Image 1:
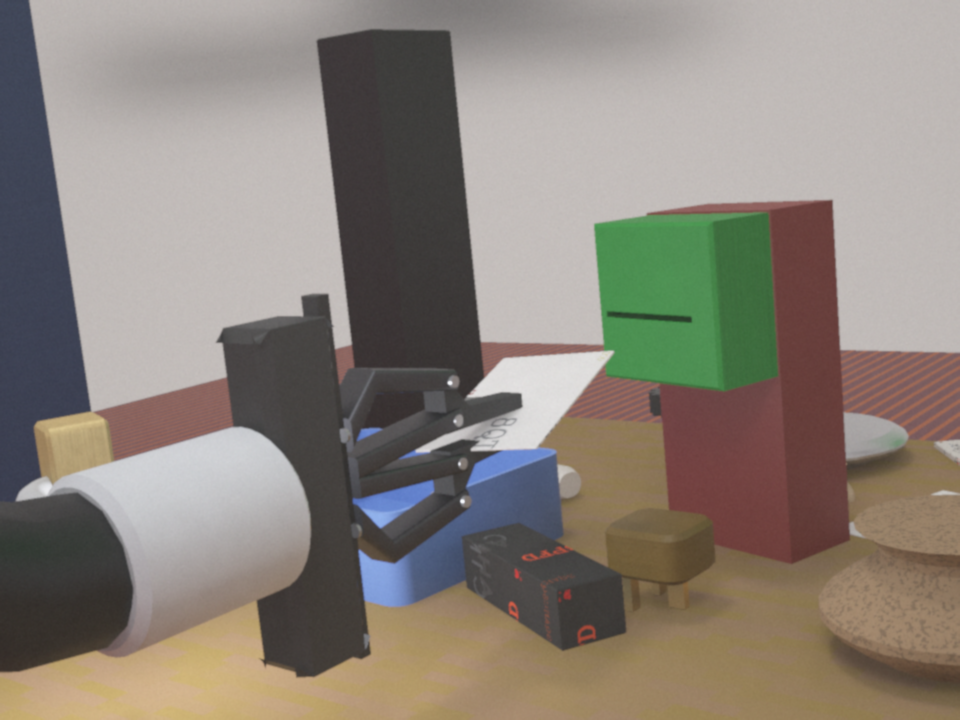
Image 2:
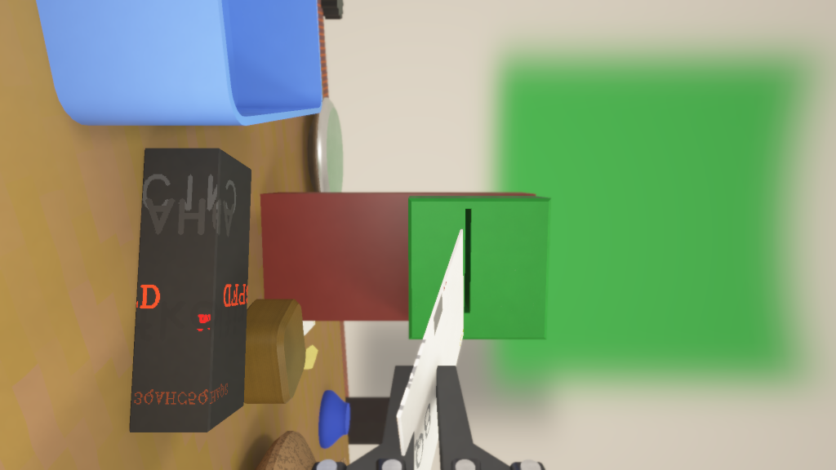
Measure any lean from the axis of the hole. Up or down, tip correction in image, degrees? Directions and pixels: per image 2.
Down 24.5°
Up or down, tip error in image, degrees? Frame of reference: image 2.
Up 24.5°
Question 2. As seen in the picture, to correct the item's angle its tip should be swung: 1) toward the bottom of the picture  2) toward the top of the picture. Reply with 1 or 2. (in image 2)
1
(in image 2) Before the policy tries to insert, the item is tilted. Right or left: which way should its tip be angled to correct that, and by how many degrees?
Left, 14.4 degrees
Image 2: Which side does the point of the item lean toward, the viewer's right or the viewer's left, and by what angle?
The viewer's right, 14.4°
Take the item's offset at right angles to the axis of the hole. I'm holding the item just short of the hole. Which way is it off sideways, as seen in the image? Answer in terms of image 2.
Left.
